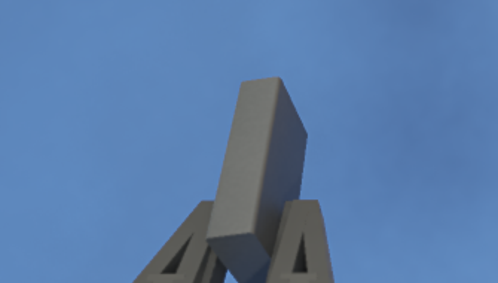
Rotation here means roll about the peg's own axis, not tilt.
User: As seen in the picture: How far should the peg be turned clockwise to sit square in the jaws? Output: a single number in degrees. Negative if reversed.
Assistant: 7.0

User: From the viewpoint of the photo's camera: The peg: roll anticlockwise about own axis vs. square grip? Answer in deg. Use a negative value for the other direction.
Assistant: 7.0
